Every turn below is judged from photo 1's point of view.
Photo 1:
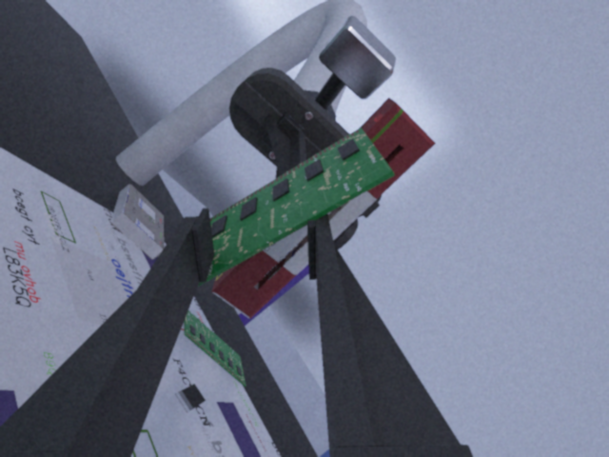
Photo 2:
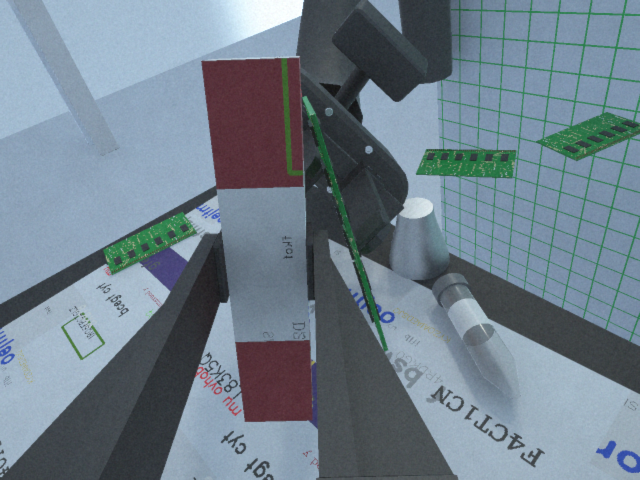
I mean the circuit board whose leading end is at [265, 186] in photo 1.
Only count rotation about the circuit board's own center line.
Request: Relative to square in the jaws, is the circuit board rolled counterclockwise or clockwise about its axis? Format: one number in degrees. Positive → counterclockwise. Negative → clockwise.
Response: +30
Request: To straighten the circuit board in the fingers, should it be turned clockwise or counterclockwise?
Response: Clockwise
